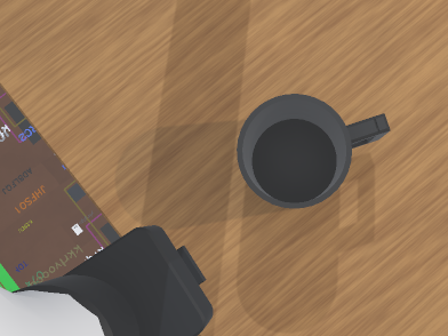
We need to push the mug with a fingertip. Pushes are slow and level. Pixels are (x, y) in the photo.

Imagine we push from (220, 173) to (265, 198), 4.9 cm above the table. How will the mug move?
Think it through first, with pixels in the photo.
In the photo, it goes mostly right.
The center of mass is at (303, 154).
The push's line passes below the center of mass.
Pushing right, below the center of mass, turns it counterclockwise.
Answer: It slides, and turns counterclockwise by about 30° (seen from above).
